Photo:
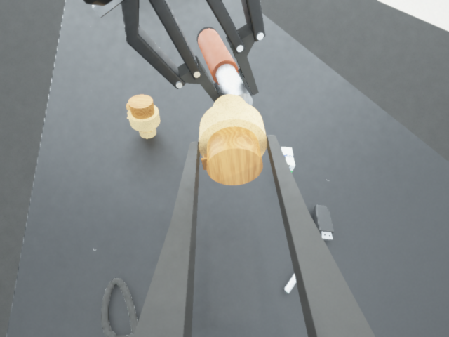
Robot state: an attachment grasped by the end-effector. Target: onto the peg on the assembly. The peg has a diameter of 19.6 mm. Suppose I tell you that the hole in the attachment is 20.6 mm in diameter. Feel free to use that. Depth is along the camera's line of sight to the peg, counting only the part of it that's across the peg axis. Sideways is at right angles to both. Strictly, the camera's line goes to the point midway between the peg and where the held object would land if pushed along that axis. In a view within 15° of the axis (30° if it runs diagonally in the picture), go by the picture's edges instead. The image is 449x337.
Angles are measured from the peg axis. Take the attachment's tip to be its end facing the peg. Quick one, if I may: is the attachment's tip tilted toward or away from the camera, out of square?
Away
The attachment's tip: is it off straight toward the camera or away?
Away, by 8°.
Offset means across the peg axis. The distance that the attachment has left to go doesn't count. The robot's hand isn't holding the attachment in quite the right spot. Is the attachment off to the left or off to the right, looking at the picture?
It's off to the left.
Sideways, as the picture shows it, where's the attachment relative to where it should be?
Too far left
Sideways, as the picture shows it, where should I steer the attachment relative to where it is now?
Further right
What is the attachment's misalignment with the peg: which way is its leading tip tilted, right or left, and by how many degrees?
Right, 11 degrees
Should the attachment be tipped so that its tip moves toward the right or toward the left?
Its tip should move toward the left.
